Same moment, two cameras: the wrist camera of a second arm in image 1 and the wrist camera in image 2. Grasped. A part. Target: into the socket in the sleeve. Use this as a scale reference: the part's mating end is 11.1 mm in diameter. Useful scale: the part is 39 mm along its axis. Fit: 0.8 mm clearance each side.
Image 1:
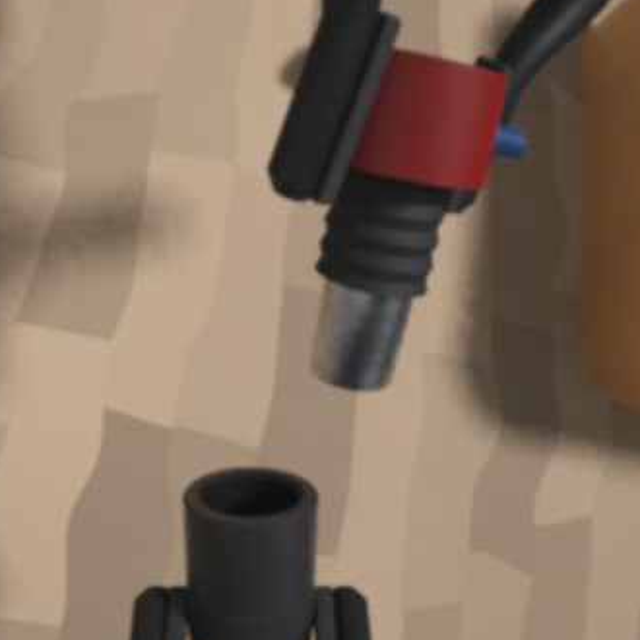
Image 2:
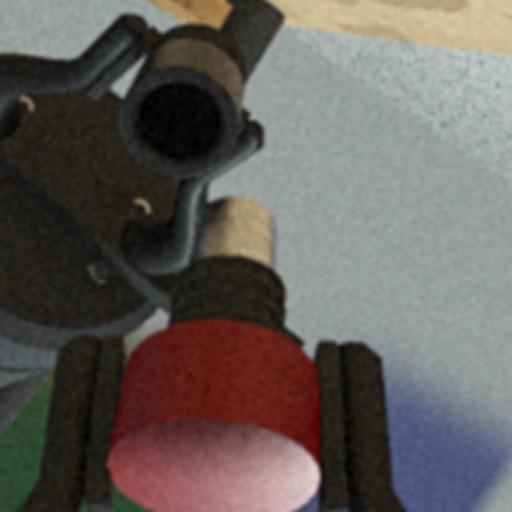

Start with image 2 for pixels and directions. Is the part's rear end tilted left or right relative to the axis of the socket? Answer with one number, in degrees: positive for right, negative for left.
+3
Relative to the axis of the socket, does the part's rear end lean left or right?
Right
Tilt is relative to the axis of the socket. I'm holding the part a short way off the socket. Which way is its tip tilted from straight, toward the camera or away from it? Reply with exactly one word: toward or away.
toward
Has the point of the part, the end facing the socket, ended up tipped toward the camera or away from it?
Toward the camera
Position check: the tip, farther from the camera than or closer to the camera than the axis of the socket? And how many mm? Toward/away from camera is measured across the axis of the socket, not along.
Farther, 6 mm
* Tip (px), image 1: (349, 372)
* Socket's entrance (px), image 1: (250, 492)
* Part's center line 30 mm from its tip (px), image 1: (401, 135)
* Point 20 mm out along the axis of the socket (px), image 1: (250, 345)
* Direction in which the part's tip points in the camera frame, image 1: [-0.16, 0.94, 0.32]
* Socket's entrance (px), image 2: (178, 123)
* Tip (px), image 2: (235, 225)
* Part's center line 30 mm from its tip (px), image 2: (219, 407)
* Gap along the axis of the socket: 16 mm
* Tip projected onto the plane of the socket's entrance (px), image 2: (242, 173)
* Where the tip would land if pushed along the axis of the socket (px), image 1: (344, 488)
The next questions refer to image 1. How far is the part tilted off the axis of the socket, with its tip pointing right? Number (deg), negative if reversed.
-10
